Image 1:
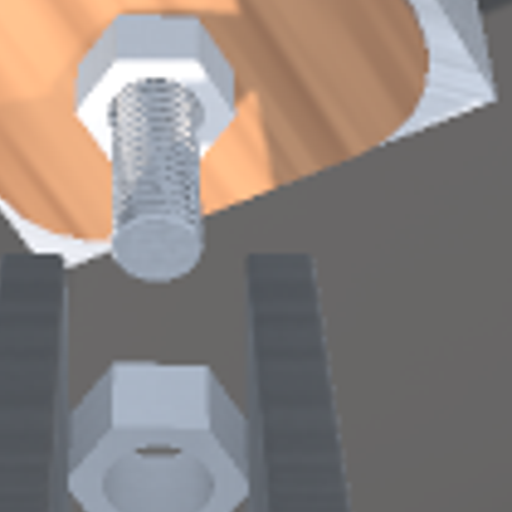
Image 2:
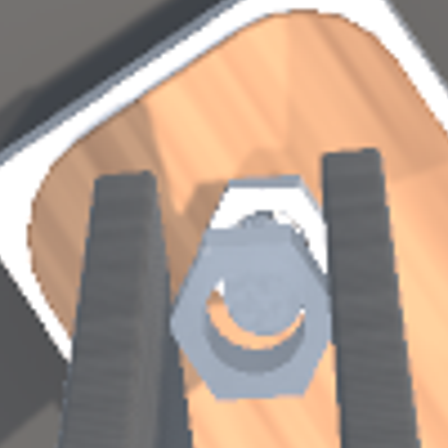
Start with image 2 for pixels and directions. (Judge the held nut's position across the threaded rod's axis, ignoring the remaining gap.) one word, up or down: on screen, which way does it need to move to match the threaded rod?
down
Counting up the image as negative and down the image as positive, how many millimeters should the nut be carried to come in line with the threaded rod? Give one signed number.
+2.7 mm
